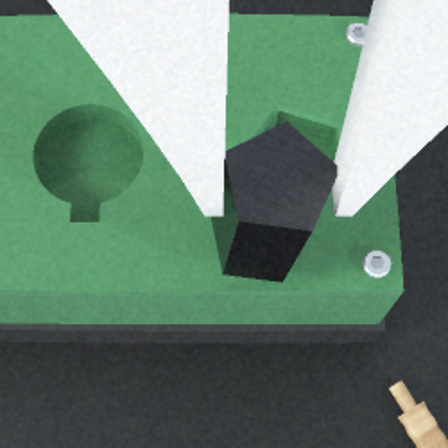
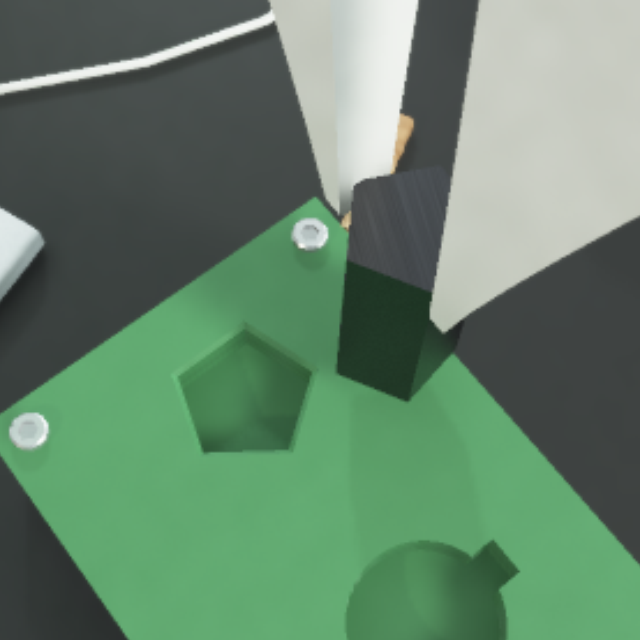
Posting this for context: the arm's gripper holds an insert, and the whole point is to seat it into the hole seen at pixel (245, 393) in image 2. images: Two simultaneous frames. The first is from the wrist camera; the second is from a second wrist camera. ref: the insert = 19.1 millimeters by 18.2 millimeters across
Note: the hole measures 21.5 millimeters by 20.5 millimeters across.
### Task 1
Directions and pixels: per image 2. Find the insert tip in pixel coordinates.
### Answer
[391, 343]
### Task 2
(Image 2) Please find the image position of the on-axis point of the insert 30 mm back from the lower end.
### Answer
[409, 245]
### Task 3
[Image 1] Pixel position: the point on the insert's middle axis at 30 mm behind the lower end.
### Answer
[276, 188]
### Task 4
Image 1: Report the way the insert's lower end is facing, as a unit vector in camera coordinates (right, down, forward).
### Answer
[-0.07, 0.28, 0.96]
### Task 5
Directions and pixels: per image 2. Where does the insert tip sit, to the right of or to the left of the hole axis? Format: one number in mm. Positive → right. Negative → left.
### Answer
23
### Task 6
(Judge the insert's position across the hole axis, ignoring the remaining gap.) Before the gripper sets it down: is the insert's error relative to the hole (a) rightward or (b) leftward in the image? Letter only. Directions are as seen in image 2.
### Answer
a
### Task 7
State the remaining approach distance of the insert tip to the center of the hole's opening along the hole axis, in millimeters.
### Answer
7 mm
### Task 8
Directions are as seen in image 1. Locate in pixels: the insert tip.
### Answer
[257, 238]
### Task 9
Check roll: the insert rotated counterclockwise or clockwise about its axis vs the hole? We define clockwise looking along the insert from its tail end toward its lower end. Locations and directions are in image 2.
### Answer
Clockwise
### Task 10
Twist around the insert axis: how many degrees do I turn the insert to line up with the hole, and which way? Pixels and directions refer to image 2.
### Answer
25°, counterclockwise
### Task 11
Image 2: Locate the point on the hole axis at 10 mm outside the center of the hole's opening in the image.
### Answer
[241, 372]
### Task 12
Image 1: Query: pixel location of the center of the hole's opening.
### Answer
[297, 153]
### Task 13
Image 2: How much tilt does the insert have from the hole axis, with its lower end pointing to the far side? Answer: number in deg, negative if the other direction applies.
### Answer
-4
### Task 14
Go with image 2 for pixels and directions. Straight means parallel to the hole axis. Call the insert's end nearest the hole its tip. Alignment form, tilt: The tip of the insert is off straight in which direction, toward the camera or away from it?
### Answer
The tip is off straight by 4° toward the camera.
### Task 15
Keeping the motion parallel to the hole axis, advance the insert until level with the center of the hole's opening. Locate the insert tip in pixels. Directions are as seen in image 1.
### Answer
[255, 249]
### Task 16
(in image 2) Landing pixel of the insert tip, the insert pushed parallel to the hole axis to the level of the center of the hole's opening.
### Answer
[388, 358]
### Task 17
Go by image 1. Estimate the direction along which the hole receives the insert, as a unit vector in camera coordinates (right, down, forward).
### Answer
[-0.03, 0.34, 0.94]
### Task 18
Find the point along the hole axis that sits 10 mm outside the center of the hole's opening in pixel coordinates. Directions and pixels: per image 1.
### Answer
[302, 133]
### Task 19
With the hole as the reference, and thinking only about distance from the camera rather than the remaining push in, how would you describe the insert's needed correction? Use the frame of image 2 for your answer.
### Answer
Closer to the camera
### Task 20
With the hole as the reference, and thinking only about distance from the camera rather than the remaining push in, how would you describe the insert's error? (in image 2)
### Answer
Further from the camera than the target
